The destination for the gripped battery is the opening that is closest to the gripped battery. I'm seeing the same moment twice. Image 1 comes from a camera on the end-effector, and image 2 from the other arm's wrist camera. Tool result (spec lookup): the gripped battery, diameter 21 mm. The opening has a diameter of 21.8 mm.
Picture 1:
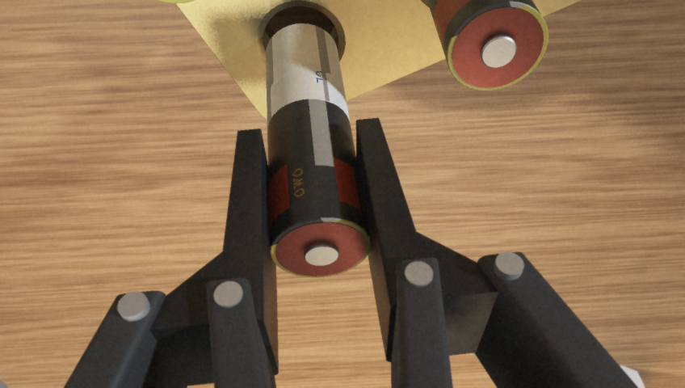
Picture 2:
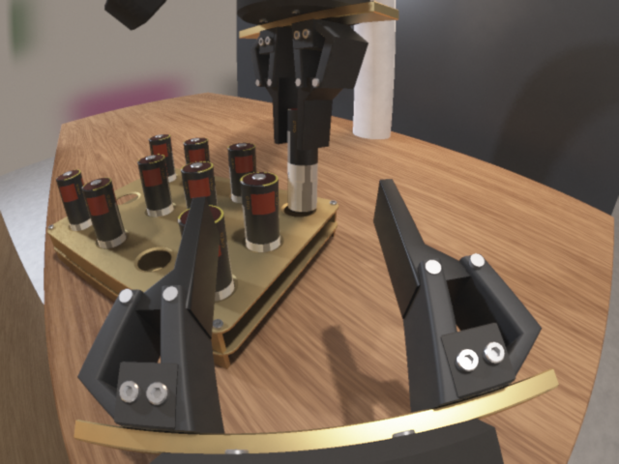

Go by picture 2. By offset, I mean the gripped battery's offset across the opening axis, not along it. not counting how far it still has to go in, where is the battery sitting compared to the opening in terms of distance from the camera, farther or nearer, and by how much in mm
farther, 2.1 mm
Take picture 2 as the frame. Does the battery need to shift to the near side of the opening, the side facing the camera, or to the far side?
near
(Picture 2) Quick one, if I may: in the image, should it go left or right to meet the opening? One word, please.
left
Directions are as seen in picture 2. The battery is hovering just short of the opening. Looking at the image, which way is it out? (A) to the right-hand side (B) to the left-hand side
A
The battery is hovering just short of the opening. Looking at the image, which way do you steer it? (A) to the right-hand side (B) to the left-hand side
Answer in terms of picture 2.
B
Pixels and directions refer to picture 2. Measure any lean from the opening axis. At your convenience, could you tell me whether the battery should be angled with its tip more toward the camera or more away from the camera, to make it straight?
Away
